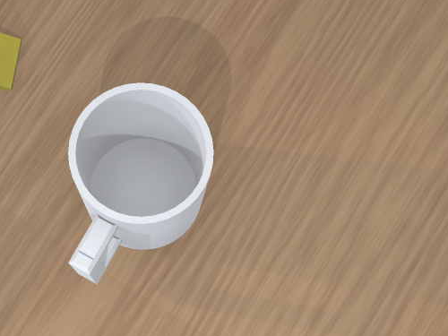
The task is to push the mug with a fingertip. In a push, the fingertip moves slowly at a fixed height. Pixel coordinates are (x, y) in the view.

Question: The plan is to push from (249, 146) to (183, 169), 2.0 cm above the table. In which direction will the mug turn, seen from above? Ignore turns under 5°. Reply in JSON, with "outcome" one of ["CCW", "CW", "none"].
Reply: {"outcome": "none"}
